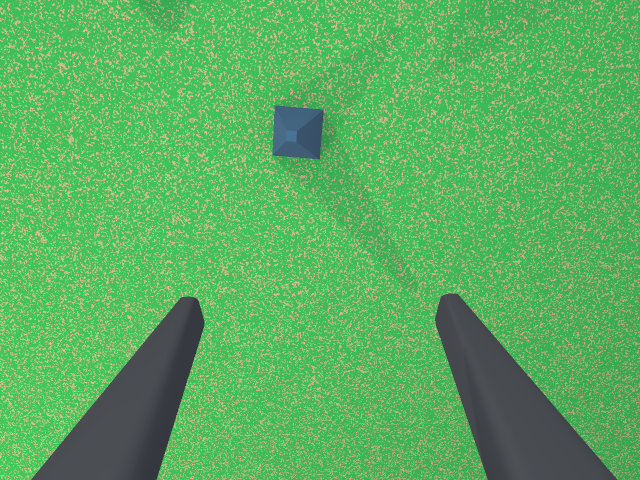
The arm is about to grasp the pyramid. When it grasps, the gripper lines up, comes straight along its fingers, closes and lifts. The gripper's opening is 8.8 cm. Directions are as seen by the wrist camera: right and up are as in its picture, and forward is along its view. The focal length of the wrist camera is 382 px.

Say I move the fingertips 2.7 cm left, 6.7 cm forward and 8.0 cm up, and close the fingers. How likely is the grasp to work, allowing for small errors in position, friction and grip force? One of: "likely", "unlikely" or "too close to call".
likely

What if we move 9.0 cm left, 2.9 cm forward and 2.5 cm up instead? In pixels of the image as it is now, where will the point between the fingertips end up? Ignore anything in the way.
(119, 241)

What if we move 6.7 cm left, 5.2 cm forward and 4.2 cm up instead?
(187, 208)

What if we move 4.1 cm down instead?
(319, 418)

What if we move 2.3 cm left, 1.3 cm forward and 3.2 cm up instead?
(262, 225)
